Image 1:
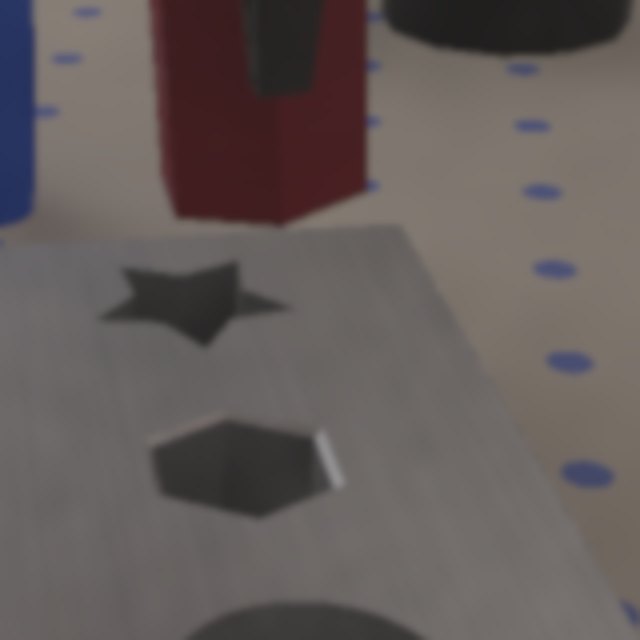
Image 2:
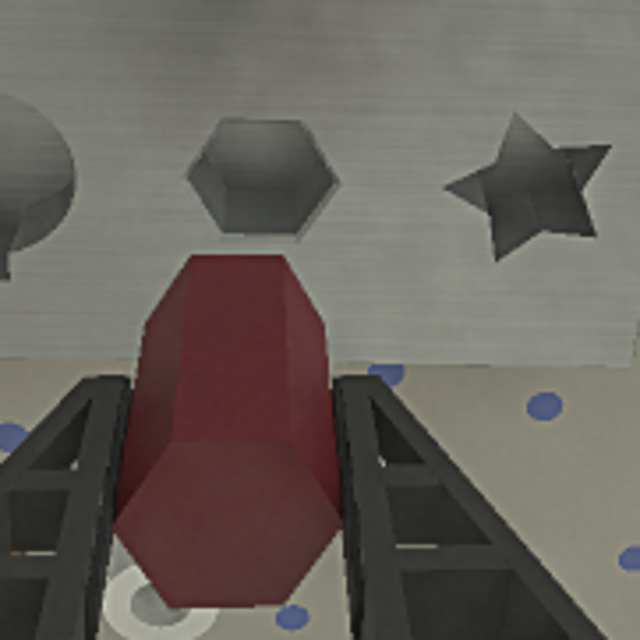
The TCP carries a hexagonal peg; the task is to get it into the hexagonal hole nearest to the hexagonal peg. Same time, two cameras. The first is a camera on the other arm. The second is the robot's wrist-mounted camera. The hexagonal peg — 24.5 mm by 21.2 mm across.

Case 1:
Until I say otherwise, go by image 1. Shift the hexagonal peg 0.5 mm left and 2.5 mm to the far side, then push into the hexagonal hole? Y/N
No. Tilt the hexagonal peg's tail end 5 deg right, pivoting on its tip. Then make that move, and guide it straight in.
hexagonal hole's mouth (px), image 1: [241, 461]
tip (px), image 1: [261, 185]
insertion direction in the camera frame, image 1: [0.04, 0.80, 0.59]
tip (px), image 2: [235, 323]
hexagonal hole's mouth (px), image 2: [261, 182]
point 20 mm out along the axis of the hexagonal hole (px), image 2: [257, 250]
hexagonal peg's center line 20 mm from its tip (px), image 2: [232, 414]
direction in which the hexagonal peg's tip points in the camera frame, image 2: [-0.10, -0.29, 0.95]
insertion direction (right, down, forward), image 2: [-0.06, -0.37, 0.92]
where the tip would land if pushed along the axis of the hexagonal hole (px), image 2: [245, 182]
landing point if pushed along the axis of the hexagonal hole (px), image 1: [245, 471]
